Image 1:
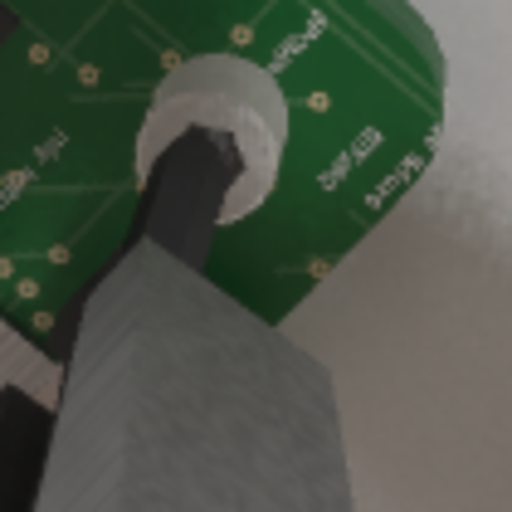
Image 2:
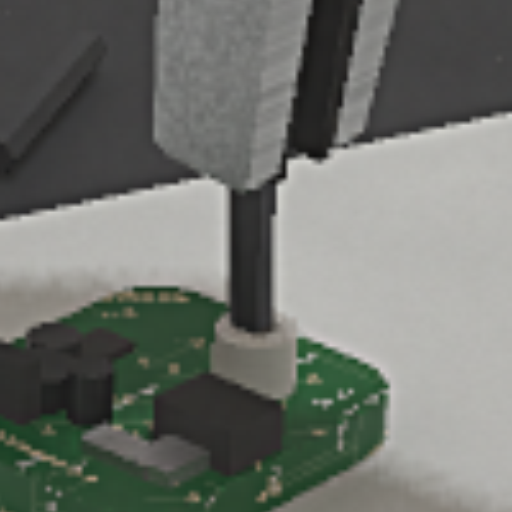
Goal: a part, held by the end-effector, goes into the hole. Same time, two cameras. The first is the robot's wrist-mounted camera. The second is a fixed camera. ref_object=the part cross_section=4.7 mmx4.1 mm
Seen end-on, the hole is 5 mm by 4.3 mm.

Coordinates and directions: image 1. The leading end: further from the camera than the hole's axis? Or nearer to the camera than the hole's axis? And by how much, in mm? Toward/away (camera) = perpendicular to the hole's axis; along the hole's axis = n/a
Further, 0.4 mm
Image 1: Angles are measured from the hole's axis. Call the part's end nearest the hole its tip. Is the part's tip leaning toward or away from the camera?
It's leaning toward the camera.
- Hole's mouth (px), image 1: [205, 160]
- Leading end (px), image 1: [193, 165]
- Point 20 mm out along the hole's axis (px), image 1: [154, 311]
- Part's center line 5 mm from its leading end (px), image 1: [177, 211]
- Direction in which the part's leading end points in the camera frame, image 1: [0.11, -0.38, 0.92]
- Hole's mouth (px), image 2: [256, 324]
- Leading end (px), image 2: [250, 321]
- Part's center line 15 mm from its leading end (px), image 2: [251, 197]
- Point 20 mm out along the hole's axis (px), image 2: [266, 143]
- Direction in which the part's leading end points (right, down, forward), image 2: [0.02, 0.83, 0.55]
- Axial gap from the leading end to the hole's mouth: 0.4 mm
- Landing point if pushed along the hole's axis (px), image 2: [250, 325]
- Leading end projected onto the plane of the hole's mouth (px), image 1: [194, 163]
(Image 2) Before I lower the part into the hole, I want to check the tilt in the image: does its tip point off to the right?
Yes
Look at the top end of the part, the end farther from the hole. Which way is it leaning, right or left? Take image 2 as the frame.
Left
